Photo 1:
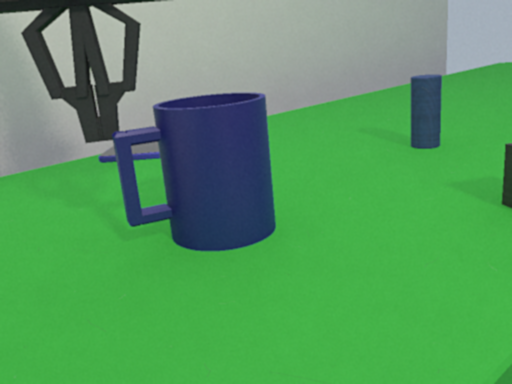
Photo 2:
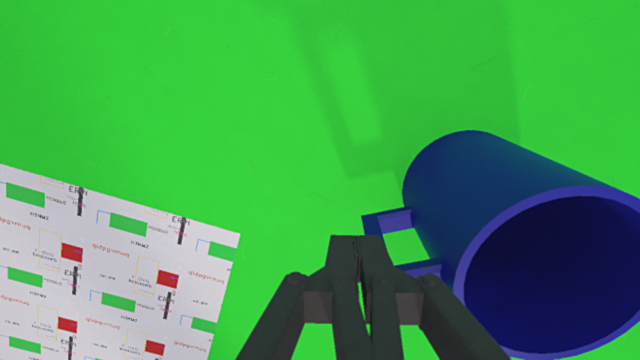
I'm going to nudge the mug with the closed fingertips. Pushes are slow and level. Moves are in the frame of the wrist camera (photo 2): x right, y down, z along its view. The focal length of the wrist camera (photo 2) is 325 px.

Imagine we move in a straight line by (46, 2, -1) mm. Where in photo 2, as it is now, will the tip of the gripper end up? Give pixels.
(466, 253)

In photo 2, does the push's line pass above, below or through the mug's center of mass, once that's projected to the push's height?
Through it

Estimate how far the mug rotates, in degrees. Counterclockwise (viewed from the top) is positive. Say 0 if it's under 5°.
0

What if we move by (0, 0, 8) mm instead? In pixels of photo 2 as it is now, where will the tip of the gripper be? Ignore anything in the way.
(353, 244)

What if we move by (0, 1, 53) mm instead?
(345, 230)
